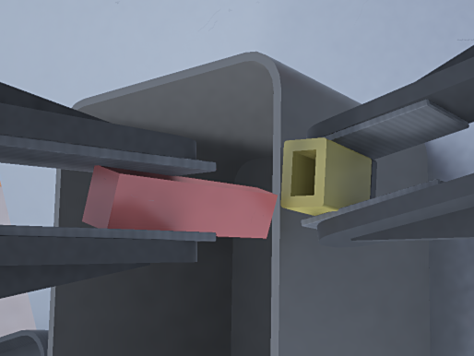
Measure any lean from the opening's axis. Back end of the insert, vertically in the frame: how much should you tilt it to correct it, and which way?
5°, up

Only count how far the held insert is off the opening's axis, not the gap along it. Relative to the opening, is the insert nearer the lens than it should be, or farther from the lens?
Farther

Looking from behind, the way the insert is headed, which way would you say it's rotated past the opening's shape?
Clockwise.

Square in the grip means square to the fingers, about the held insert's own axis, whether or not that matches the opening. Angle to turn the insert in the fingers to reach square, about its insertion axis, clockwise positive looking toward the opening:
-18°

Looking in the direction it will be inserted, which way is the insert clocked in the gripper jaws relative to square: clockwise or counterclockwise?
Clockwise

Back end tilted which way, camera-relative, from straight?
Toward the camera.

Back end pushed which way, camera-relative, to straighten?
Away from the camera.

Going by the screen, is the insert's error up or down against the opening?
The error is down on the screen.
